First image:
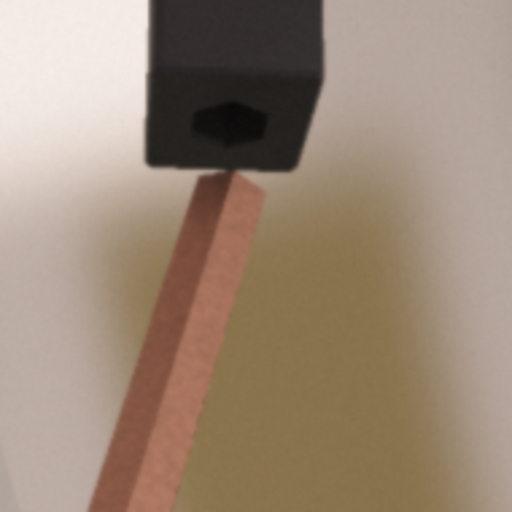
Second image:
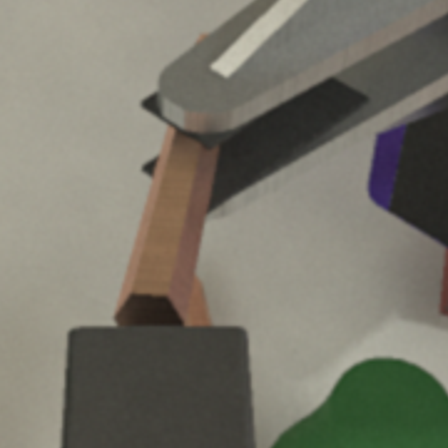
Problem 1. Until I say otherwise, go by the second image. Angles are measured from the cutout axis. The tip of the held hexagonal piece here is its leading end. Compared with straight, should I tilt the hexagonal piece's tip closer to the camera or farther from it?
Farther from the camera.
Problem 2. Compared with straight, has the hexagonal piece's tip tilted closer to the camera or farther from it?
Closer to the camera.
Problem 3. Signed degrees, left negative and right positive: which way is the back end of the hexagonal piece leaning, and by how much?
+7°
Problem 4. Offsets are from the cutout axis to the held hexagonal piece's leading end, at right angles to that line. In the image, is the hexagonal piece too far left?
Yes
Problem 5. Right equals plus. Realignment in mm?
0.9 mm
